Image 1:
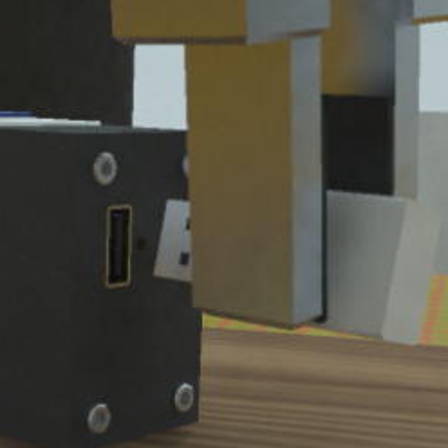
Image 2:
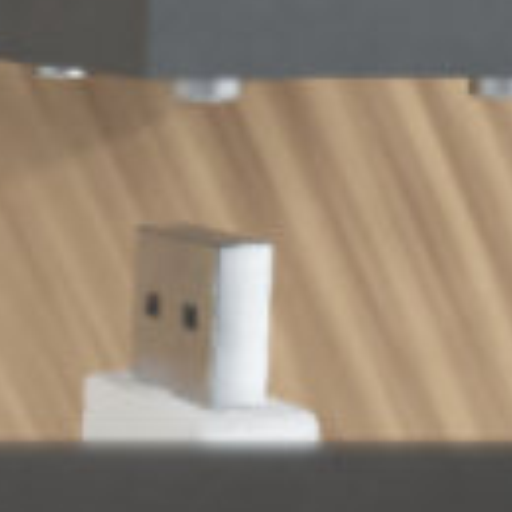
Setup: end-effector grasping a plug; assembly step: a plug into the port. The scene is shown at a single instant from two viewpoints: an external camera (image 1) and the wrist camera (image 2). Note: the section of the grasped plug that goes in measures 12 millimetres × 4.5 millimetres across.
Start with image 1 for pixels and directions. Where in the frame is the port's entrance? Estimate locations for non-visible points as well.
(118, 246)

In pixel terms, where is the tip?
(168, 239)

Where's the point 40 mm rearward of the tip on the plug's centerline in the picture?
(395, 271)

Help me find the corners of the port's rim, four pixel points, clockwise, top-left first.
(109, 209), (129, 207), (127, 282), (107, 285)

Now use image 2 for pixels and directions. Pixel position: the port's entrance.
(212, 70)

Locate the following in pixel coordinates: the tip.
(201, 232)

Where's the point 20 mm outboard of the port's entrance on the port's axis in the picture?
(201, 337)

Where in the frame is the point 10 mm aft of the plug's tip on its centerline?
(195, 366)

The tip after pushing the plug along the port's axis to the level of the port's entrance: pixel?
(207, 71)

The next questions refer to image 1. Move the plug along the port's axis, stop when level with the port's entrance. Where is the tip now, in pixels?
(114, 232)

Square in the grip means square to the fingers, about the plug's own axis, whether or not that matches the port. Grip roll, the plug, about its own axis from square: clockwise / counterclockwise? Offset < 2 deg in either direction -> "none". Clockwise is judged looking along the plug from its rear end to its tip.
Clockwise

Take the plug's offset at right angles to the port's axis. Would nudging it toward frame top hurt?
Yes

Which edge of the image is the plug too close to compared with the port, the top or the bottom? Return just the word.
top

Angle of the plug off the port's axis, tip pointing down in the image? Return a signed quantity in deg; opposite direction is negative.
0

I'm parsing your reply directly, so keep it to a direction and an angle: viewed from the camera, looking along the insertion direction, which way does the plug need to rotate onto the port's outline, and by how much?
counterclockwise 13°

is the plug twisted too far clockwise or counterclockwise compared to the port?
clockwise

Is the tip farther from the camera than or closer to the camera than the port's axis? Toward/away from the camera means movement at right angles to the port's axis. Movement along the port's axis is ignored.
Closer

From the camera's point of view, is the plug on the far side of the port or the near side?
The near side

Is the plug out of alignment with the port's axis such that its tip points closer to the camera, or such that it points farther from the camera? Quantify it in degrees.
0 deg

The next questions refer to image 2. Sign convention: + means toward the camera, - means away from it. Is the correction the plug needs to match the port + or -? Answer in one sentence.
The correction is -.
